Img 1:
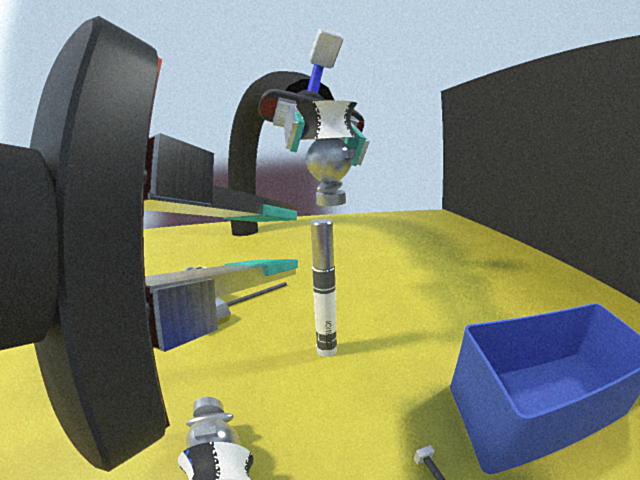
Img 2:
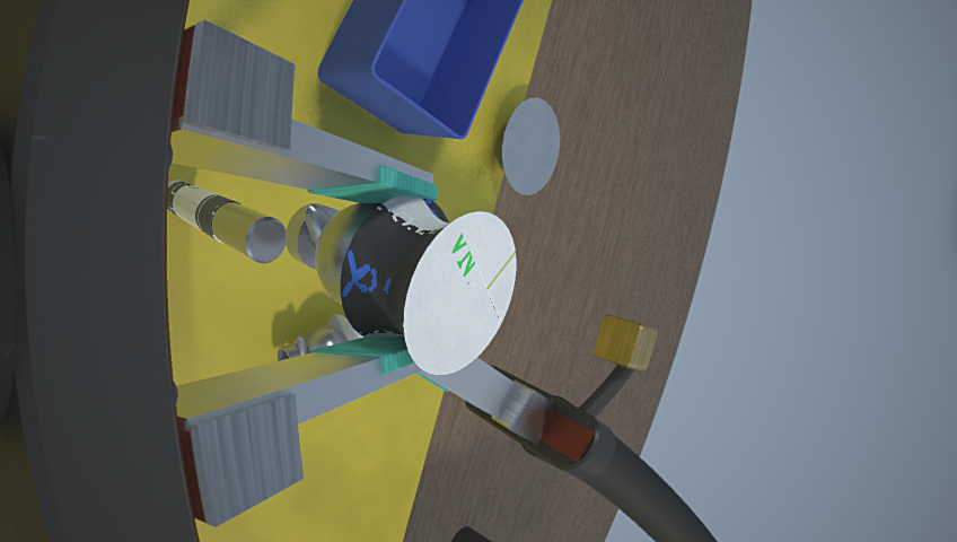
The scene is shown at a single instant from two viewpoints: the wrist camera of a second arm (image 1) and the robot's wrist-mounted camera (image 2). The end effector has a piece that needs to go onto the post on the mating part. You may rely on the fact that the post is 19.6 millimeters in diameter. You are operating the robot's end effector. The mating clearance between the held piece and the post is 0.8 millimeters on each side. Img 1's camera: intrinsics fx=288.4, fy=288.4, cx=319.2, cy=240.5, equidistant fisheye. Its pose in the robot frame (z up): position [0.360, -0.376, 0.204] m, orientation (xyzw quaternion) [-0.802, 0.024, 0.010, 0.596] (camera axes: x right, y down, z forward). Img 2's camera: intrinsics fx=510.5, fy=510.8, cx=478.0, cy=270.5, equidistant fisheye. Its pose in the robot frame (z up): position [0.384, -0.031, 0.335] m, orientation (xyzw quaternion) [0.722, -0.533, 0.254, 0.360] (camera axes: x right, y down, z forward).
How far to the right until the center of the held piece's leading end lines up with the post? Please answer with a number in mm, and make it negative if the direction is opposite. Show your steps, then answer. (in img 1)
Leading end at [331, 203], post at [321, 220]
Gap along the axis ≈ 16.5 mm
Pushed straight on, it lands at [332, 222]
Its miss has a component of 10.5 px to the right
Scale that way ≈ 1.18 px/mm
Offset = 10.5 / 1.18 = 8.9 mm
Final answer: -8.9
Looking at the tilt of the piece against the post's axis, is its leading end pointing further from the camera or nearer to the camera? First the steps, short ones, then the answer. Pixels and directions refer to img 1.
If it were straight, the piece would be seen about 81° from end-on
It's seen about 78° from end-on
Its back end leans 81 - 78 = 3° nearer to the camera, so its leading end points further from the camera
Final answer: Further
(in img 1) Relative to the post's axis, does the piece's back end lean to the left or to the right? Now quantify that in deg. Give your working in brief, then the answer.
Leading end at [331, 203]
50 mm back along its center line: [328, 141]
If it were straight, that would be at [328, 141]
The difference has a component of 0.8 px to the left
At about 1.26 px/mm, that's 0.8 / 1.26 = 0.6 mm
Its back end leans asin(0.6 / 50) = 1° that way, so its leading end points to the right
Final answer: Left, 1 degree
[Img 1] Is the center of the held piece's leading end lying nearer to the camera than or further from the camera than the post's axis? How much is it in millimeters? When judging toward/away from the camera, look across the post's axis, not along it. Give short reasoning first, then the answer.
Img 1: leading end at [331, 203], post at [321, 220]
Img 2: leading end at [311, 233], post at [267, 240]
Let g be the gap along the axis, d the offset away from img 1's camera, and s the offset to the right in img 1
s ≈ 8.9 mm
In img 1 it looks 14.1 mm out along the axis: 0.98 g + 0.22 d = 14.1
In img 2 it looks 14.4 mm out along the axis: 0.48 g - 0.87 d - 0.11 s = 14.4
Solving: g = 16.3 mm, d = -8.7 mm
Final answer: Nearer, 8.7 mm
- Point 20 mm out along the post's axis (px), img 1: [320, 197]
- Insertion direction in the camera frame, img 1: [0.04, 0.96, 0.29]
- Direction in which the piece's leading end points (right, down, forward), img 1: [0.06, 0.94, 0.33]
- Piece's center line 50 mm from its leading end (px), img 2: [395, 267]
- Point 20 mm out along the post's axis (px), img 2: [290, 251]
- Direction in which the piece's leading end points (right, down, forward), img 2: [-0.77, -0.27, 0.57]
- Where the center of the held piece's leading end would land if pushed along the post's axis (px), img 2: [291, 225]
